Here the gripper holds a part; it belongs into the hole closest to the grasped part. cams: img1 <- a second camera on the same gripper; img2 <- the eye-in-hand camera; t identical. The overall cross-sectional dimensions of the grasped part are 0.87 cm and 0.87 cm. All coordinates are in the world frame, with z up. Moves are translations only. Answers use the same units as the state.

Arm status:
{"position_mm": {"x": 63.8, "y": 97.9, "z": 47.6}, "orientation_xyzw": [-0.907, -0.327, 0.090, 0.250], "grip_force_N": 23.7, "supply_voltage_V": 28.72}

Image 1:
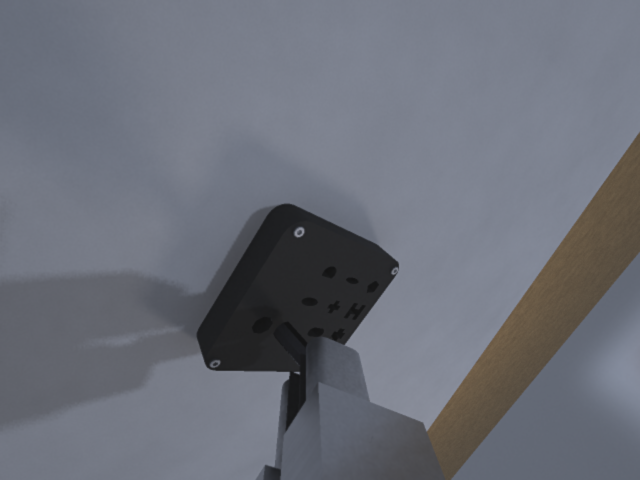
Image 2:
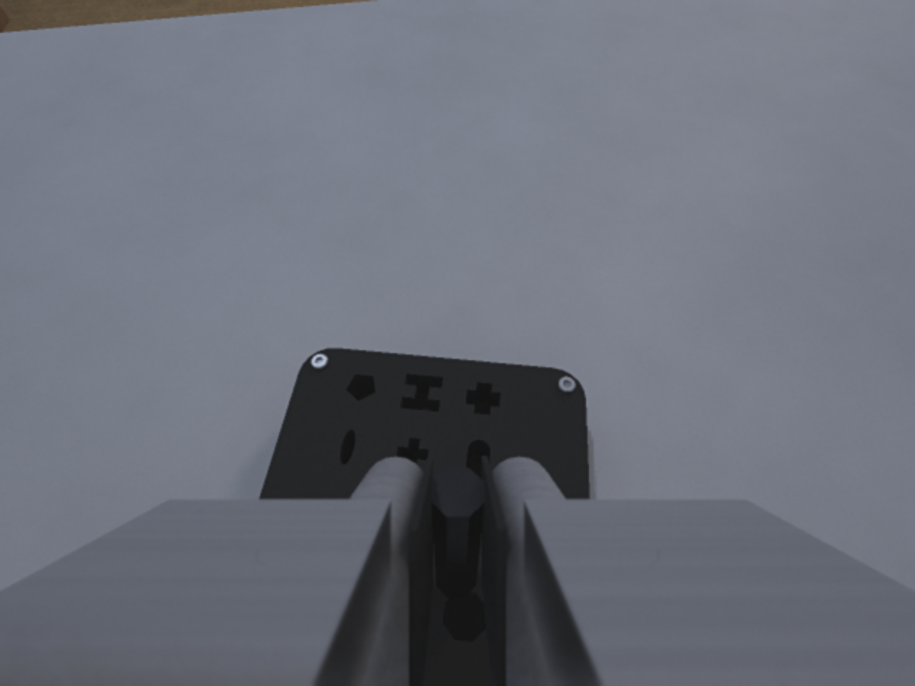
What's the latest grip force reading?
23.7 N
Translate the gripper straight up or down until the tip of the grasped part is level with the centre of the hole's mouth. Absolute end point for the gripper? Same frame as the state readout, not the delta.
{"x": 63.8, "y": 97.9, "z": 43.0}
